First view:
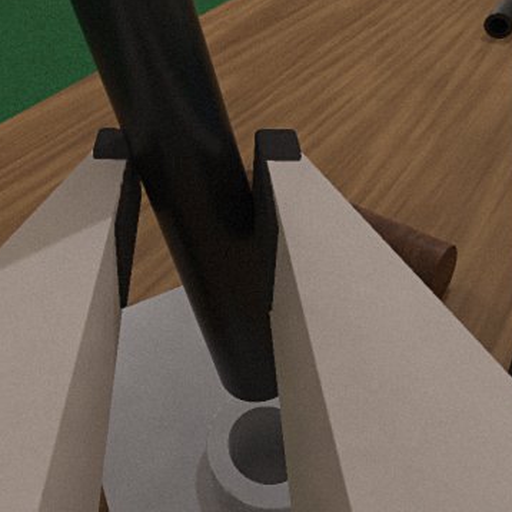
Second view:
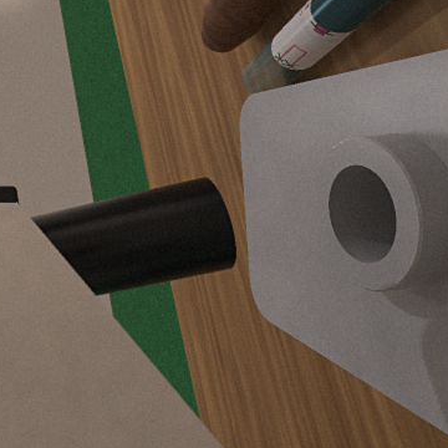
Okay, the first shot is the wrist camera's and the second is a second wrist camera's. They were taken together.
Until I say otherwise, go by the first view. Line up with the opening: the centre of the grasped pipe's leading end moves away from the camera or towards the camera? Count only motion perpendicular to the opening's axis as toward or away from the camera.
Towards
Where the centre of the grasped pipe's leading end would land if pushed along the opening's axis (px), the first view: [267, 437]
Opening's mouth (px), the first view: [267, 443]
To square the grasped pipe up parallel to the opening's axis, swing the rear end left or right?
Right
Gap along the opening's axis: 2.78 cm
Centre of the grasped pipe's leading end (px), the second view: [215, 222]
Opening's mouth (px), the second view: [359, 213]
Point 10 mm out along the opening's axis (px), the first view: [264, 417]
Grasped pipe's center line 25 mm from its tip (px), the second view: [97, 248]
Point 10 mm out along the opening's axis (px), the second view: [308, 218]
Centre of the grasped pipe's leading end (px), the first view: [259, 362]
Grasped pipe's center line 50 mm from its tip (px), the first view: [200, 194]
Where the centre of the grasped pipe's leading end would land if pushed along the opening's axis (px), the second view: [355, 210]
